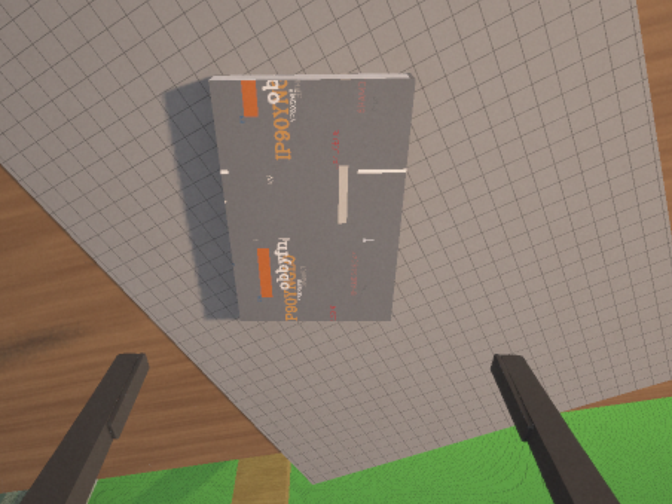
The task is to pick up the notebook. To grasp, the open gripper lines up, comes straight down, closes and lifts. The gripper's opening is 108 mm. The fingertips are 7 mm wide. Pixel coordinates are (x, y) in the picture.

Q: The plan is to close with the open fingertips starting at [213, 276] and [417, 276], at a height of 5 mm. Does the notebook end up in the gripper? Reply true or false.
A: true
